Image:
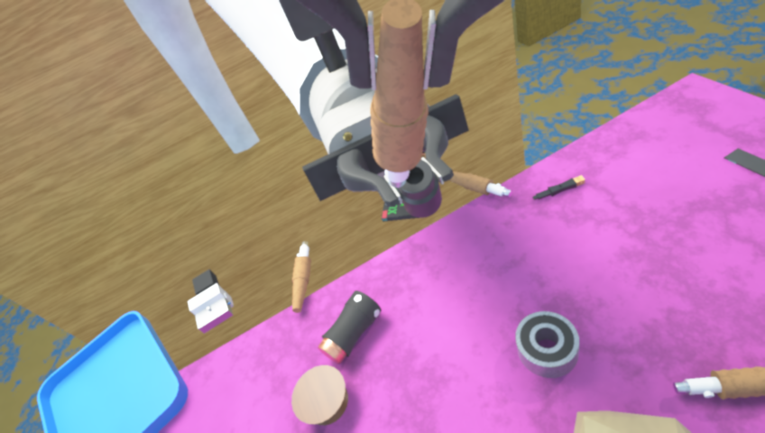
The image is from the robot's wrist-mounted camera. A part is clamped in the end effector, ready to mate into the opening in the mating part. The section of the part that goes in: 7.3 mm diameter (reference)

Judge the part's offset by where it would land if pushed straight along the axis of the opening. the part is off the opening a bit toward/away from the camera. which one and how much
toward, 1.2 mm

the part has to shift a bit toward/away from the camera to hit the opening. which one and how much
away, 1.2 mm

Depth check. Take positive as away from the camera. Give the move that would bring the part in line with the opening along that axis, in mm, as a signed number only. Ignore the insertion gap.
+1.2

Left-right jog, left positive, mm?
-7.3 mm

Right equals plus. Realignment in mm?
7.3 mm

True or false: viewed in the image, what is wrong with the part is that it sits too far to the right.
False

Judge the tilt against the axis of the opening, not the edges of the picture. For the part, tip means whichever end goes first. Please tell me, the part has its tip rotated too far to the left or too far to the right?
Too far to the left.

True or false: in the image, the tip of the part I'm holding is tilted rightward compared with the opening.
False

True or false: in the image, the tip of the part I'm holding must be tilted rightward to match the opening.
True
